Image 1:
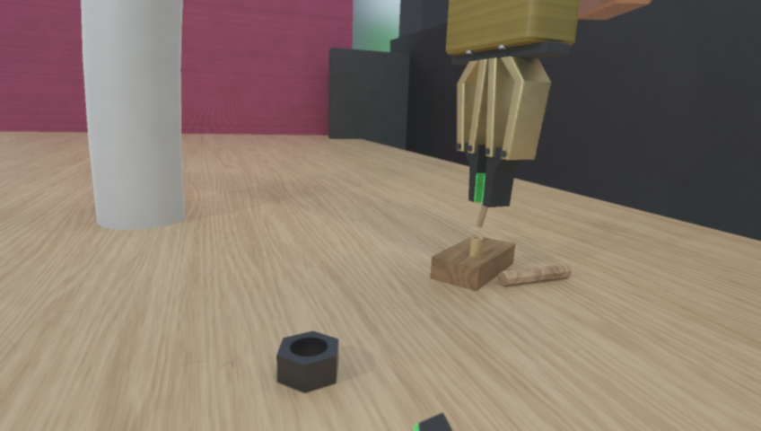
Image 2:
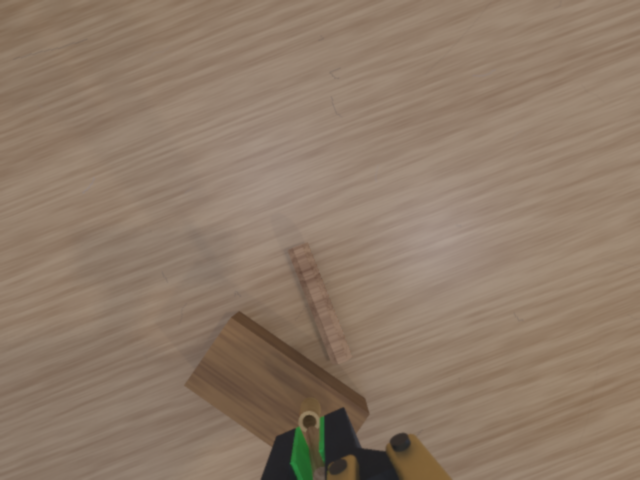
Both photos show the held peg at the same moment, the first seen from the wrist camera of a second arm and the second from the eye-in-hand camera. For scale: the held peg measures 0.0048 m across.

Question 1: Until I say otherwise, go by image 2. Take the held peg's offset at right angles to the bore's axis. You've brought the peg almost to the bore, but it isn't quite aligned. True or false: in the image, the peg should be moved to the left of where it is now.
True

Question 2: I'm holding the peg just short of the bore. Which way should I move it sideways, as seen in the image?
Left.

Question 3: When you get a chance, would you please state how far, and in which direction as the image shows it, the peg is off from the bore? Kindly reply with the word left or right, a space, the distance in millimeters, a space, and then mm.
right 1 mm

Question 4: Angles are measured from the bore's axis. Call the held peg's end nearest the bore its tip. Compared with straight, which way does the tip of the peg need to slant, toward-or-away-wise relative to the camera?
Toward the camera

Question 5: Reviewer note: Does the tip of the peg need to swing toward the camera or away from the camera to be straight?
The tip needs to swing 11.3° toward the camera.

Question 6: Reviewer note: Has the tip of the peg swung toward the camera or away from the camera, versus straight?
The tip has swung 11.3° away from the camera.

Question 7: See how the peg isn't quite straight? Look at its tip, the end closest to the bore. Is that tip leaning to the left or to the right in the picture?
Left

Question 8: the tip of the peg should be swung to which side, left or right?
right
